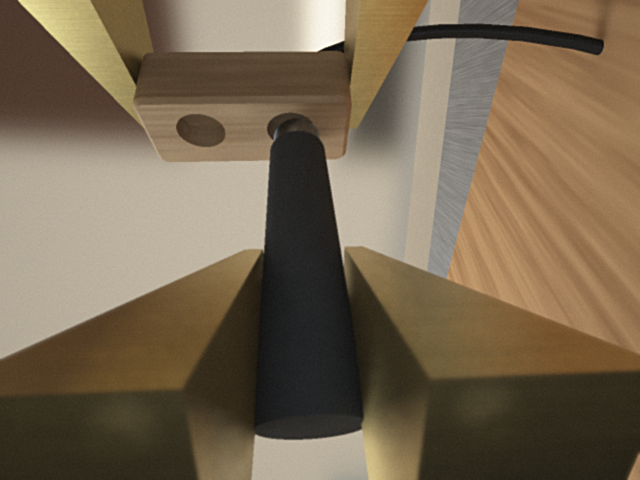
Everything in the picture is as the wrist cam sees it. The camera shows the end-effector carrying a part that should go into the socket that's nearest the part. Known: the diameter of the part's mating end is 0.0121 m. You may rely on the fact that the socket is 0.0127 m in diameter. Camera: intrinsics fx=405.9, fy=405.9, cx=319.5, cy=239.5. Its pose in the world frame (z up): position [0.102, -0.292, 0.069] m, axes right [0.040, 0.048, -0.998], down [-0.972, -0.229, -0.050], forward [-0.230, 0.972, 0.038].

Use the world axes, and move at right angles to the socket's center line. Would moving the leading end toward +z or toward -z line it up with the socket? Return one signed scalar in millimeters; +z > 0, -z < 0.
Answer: +1.5

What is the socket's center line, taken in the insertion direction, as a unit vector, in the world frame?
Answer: [0.76, 0.64, 0.10]

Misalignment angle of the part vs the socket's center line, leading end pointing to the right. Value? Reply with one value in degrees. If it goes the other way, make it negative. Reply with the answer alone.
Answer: -1

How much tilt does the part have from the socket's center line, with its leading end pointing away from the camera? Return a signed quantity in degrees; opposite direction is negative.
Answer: +9

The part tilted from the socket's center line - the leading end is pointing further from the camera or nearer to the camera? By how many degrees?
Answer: 9 degrees further
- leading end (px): (296, 136)
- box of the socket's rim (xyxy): [266, 112, 314, 145]
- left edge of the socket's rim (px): (267, 130)
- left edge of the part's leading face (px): (275, 136)
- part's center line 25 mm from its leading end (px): (300, 206)
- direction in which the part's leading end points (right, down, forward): [-0.07, -0.81, 0.58]
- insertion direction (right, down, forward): [-0.04, -0.89, 0.46]
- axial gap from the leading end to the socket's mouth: 1.0 mm
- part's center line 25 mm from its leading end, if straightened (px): (298, 216)
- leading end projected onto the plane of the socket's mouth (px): (296, 133)
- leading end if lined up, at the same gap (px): (290, 133)
